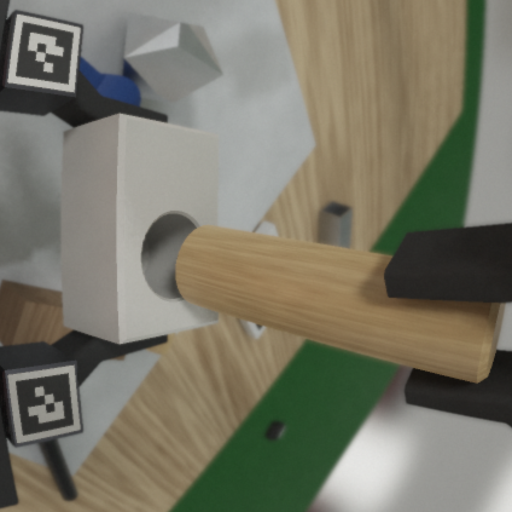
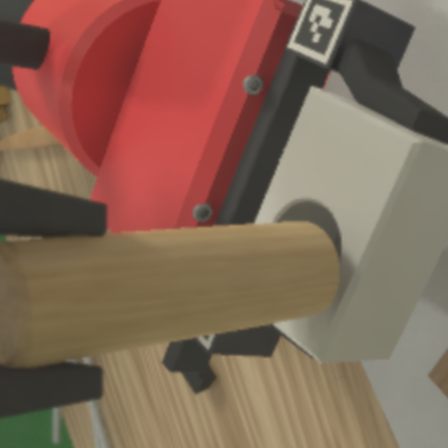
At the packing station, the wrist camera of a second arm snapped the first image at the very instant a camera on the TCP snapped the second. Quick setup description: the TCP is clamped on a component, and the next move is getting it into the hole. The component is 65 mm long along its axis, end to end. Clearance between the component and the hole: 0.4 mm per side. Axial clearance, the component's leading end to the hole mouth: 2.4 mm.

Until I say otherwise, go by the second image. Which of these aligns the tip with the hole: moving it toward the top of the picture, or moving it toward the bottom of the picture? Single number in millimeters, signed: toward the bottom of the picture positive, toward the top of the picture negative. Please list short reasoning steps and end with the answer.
Tip at (307, 268), hole at (301, 248)
Gap along the axis ≈ 2.4 mm
Pushed straight in, it lands at (315, 269)
Its miss has a component of 19.5 px toward the bottom of the picture
Scale that way ≈ 5.09 px/mm
Offset = 19.5 / 5.09 = 3.8 mm
Answer: -3.8
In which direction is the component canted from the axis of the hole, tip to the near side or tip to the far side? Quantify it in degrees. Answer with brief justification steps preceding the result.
If it were straight, the component would be seen about 41° from end-on
It's seen about 43° from end-on
Its tail end leans 43 - 41 = 2° to the far side, so its tip points to the near side
Answer: near side, 2°
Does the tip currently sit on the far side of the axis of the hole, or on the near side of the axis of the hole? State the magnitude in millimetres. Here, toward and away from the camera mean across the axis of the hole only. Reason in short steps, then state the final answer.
The second image: tip at (307, 268), hole at (301, 248)
The first image: tip at (200, 264), hole at (176, 256)
Let g be the gap along the axis, d the offset away from the second image's camera, and s the offset downward in the second image
s ≈ 3.8 mm
In the second image it looks -1.5 mm out along the axis: 0.66 g + 0.75 d - 0.01 s = -1.5
In the first image it looks 5.6 mm out along the axis: 0.68 g - 0.64 d + 0.35 s = 5.6
Solving: g = 2.4 mm, d = -4.1 mm
Answer: near side, 4.1 mm
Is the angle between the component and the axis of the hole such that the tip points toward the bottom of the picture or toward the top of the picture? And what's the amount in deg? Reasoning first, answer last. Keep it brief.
Tip at (307, 268)
50 mm back along its center line: (81, 296)
If it were straight, that would be at (87, 252)
The difference has a component of 44.8 px toward the bottom of the picture
At about 6.69 px/mm, that's 44.8 / 6.69 = 6.7 mm
Its tail end leans asin(6.7 / 50) = 8° that way, so its tip points toward the top of the picture
Answer: up, 8°
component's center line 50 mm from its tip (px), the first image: (417, 313)
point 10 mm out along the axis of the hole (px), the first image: (209, 258)
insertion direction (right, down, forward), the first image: [-0.80, 0.00, 0.60]
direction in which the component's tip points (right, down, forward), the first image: [-0.81, -0.13, 0.57]
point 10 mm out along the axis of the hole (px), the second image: (266, 244)
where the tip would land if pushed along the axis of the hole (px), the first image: (193, 263)
